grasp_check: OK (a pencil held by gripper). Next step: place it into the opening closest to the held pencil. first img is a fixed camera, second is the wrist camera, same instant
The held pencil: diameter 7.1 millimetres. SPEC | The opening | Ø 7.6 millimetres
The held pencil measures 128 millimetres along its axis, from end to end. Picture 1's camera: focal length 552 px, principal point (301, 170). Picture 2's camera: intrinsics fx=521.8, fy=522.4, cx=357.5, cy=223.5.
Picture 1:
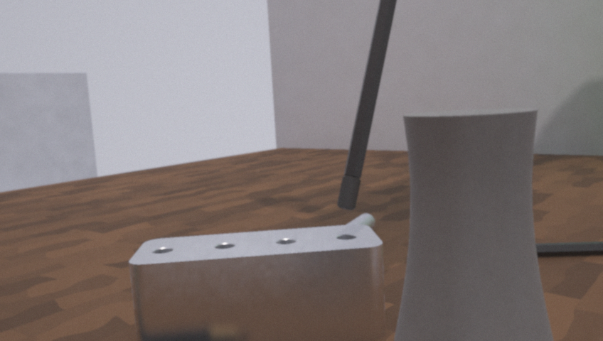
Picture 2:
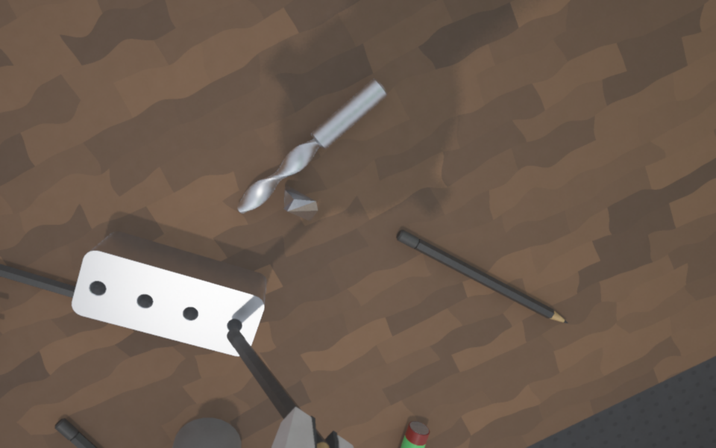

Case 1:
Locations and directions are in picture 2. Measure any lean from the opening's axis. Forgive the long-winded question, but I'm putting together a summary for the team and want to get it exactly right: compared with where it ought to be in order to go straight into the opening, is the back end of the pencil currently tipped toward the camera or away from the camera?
Toward
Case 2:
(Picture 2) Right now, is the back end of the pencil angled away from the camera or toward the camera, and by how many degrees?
Toward the camera, 11 degrees
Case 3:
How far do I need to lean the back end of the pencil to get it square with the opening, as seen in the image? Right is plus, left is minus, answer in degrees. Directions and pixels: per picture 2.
-17°
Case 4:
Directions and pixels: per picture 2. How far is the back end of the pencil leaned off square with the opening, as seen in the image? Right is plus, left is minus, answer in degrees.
17°
